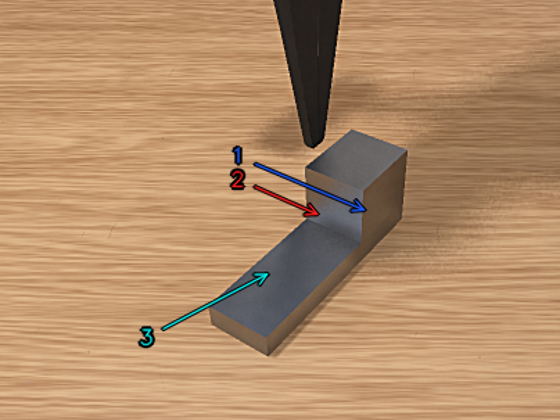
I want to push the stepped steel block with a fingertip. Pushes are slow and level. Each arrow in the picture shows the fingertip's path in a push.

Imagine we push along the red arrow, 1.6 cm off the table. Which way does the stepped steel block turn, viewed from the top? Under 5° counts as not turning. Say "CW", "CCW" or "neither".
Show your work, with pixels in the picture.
The push goes from (255, 186) to (317, 214).
In the picture, it goes mostly right.
The center of mass is at (334, 223).
The push's line passes through the center of mass.
Pushing right, through the center of mass, slides it with almost no turn.
Answer: neither
